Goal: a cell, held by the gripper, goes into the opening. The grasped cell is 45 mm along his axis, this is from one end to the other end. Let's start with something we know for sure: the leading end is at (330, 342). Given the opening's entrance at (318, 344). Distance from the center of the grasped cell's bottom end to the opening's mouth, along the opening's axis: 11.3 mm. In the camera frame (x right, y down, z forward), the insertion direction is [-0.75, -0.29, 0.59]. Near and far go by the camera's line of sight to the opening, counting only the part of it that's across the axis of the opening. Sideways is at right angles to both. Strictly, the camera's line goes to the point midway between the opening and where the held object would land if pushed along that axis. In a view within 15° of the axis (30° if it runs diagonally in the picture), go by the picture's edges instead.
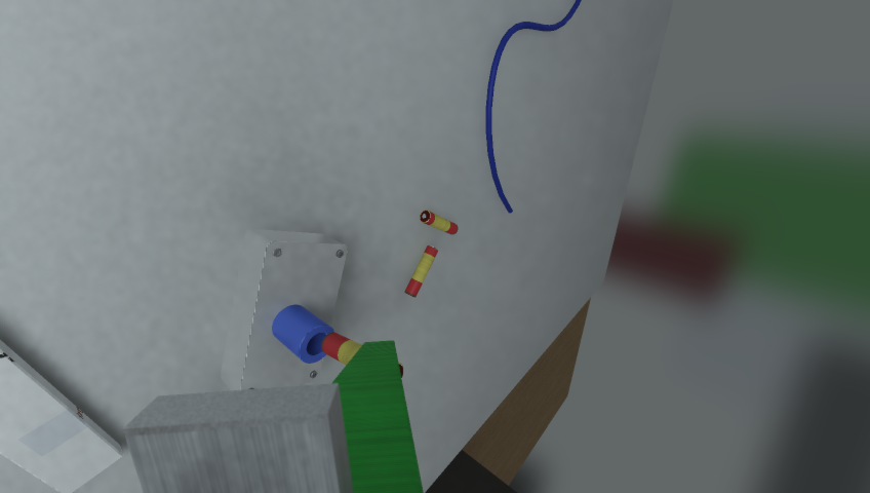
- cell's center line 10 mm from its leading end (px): (343, 349)
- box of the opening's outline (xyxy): [307, 333, 328, 355]
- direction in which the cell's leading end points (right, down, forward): [-0.76, -0.12, 0.64]
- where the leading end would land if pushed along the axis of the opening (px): (317, 332)
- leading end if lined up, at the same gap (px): (331, 354)
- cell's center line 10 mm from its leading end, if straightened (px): (343, 352)
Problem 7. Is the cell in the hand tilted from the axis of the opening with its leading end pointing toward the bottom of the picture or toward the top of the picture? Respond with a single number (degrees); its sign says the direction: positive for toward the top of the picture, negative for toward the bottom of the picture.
-6
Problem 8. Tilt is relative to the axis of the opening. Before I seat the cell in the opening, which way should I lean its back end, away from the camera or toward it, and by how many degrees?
Away from the camera, by 8 degrees.
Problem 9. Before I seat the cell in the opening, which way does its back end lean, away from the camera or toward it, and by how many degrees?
Toward the camera, by 8 degrees.
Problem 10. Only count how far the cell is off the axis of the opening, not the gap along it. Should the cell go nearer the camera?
No
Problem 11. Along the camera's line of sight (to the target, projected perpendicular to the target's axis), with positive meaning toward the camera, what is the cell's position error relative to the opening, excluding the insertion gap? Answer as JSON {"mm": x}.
{"mm": 5.8}
